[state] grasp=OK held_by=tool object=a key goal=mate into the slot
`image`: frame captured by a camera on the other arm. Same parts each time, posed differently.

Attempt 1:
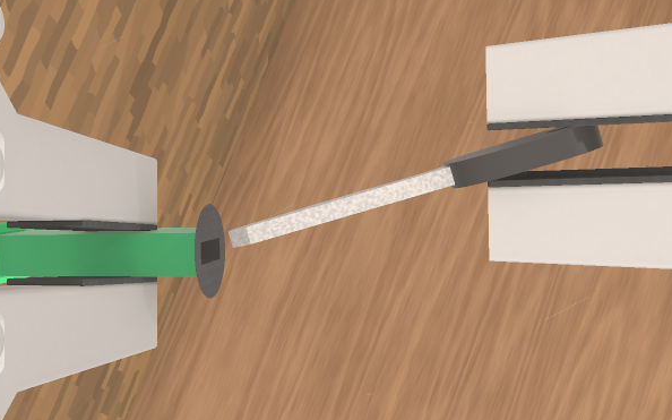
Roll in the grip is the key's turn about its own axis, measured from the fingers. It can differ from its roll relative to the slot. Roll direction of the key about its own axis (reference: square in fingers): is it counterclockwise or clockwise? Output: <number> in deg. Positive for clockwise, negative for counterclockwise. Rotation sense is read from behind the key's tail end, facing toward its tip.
+3.6

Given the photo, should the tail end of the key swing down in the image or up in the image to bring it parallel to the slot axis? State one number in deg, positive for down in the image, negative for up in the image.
+15.8

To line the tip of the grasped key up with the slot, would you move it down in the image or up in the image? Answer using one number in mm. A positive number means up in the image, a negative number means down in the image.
-1.7

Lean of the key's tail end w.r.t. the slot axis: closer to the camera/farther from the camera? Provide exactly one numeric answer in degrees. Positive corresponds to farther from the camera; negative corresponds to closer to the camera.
+9.5

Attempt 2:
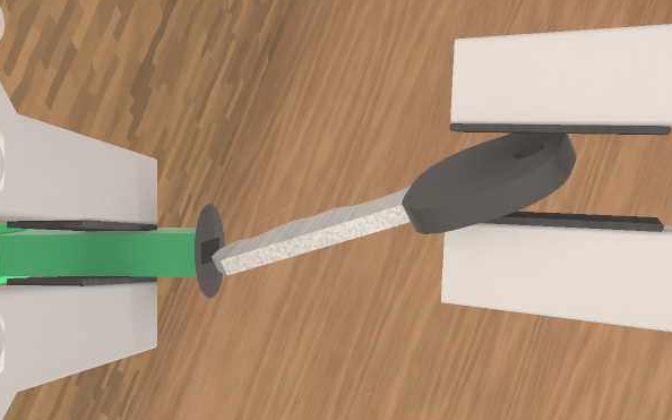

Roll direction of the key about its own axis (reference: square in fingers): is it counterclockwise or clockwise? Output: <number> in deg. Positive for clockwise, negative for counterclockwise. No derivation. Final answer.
-22.5

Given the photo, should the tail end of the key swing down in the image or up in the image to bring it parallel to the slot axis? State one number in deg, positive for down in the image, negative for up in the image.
+14.2

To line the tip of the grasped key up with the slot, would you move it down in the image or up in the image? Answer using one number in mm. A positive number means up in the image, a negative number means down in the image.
+1.5

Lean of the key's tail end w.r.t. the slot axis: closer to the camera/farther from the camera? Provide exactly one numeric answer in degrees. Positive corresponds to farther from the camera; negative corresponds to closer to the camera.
-15.8

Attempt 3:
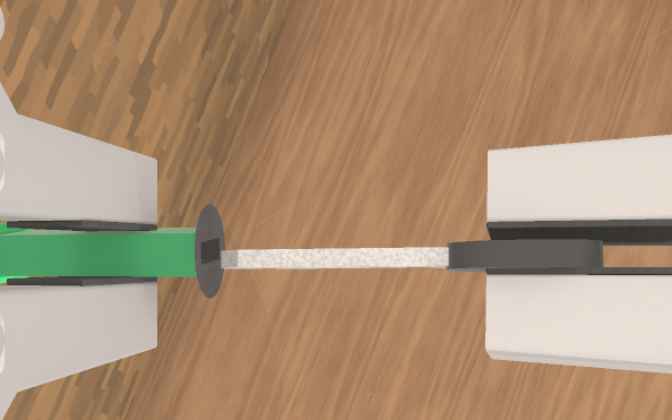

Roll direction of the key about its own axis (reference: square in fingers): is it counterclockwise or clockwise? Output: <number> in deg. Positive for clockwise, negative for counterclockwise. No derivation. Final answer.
-8.7

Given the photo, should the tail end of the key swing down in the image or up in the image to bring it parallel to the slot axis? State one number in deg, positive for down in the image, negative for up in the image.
+0.4

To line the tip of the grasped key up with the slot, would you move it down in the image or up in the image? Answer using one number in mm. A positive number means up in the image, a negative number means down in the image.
+1.3

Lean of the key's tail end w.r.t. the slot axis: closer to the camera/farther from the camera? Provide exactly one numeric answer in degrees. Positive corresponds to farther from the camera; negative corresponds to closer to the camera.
+6.6

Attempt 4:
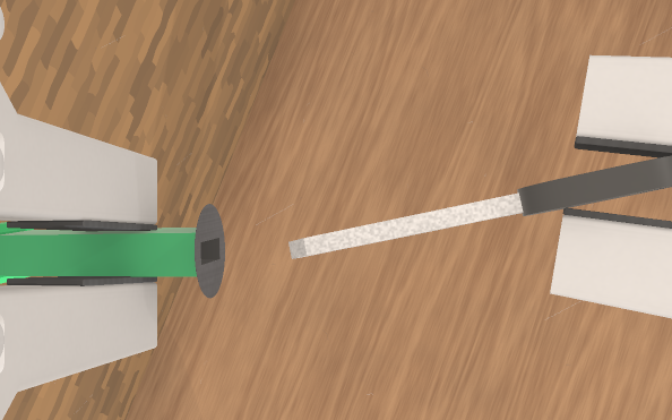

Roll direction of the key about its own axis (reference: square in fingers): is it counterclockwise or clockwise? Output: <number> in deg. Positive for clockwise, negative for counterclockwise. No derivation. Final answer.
-0.3

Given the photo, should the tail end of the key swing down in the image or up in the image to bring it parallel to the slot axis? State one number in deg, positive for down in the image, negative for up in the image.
+11.0

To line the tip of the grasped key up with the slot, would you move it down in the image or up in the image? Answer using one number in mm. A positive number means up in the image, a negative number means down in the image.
0.0

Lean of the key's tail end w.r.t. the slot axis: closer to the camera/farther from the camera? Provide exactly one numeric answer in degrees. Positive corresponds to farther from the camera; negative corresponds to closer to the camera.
-1.1

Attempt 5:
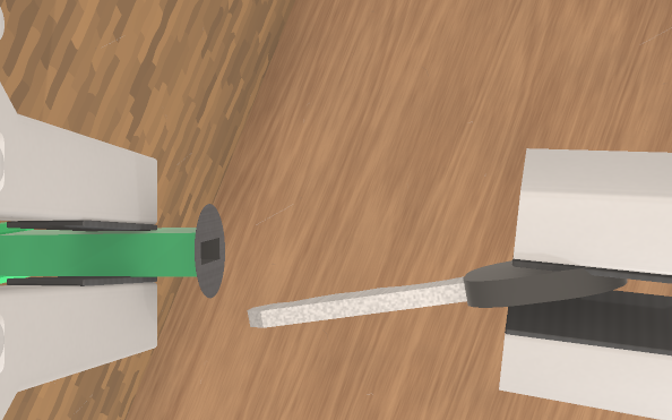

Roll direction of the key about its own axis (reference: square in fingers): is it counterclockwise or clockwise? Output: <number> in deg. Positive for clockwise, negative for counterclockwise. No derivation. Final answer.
+26.7

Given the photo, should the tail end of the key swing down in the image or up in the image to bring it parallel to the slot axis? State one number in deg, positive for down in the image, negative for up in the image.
+8.5

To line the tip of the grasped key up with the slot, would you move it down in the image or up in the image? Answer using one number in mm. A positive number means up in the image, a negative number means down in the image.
+9.8

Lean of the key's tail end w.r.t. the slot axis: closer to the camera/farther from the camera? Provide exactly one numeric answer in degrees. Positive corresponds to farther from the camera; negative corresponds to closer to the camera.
-3.1

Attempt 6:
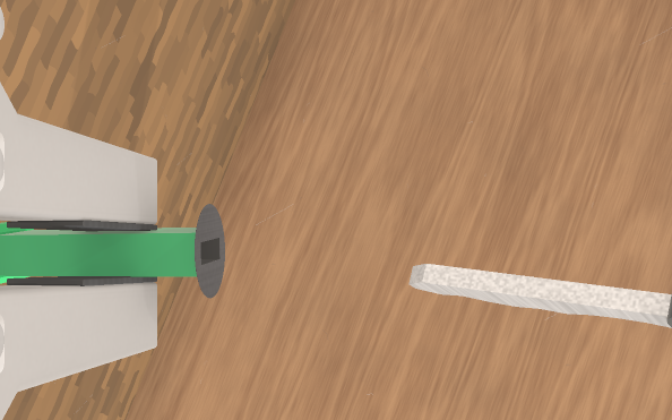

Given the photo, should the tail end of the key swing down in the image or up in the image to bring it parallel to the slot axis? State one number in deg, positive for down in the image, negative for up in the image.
-6.9

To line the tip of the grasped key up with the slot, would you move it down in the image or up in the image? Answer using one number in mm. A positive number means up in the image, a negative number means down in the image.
+3.7

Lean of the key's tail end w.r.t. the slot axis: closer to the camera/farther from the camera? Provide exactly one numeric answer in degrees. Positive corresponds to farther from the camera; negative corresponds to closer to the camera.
-16.6
